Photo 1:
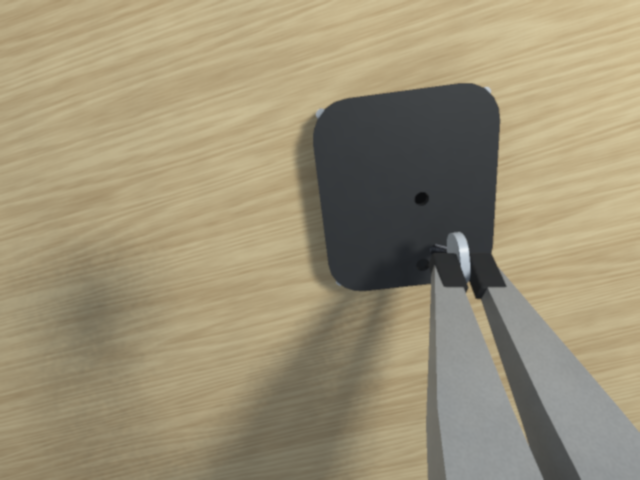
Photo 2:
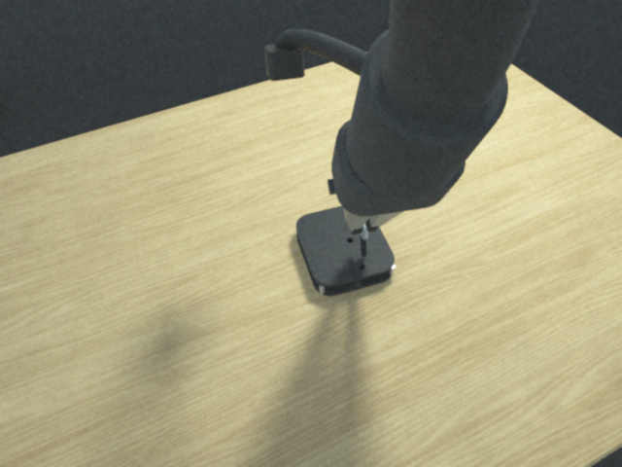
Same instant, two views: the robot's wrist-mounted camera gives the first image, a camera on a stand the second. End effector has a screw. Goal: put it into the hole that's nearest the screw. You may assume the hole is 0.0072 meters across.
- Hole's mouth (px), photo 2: (362, 266)
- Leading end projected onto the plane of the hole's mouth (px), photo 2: (363, 257)
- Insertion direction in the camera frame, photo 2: [0.03, 0.65, 0.76]

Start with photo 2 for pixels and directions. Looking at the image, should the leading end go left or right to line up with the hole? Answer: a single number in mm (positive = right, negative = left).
-0.9

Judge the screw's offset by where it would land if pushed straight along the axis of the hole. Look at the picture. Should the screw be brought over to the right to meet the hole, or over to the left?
left
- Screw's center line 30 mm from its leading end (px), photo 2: (362, 230)
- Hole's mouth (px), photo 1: (423, 264)
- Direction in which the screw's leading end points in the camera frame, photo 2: [0.10, 0.83, 0.55]
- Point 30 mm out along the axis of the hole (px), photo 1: (441, 293)

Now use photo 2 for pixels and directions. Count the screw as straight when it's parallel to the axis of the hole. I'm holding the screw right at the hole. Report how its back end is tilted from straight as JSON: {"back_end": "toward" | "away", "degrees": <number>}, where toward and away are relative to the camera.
{"back_end": "away", "degrees": 14.7}

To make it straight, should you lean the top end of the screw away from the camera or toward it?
toward
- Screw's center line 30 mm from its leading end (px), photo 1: (457, 258)
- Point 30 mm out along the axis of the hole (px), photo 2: (363, 247)
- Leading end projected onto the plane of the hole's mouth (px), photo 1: (433, 246)
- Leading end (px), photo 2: (363, 255)
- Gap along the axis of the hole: 4.2 mm
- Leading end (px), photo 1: (435, 249)

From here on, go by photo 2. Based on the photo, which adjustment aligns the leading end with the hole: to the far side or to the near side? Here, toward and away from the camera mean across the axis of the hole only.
Near side

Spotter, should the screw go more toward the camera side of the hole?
Yes

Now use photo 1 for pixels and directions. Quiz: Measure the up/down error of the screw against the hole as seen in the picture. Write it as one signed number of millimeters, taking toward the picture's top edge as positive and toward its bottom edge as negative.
+10.5 mm

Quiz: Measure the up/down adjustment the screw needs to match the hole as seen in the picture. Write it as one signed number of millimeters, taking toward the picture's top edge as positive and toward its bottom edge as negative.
-10.5 mm
